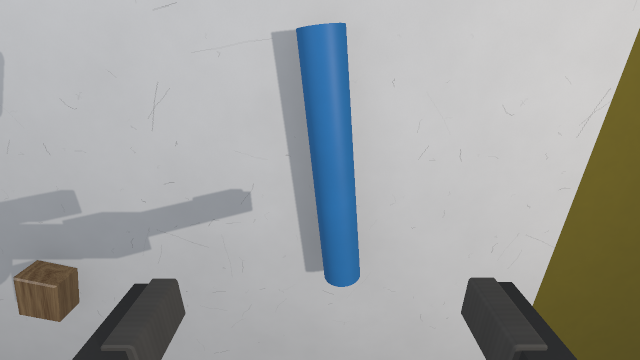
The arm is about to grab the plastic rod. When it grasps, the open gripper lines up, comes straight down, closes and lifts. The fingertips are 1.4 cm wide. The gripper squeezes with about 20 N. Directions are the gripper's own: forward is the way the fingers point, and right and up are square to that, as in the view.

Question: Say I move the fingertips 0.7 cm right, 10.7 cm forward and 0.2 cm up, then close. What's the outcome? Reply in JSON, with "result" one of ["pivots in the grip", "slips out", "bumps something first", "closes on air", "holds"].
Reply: {"result": "slips out"}
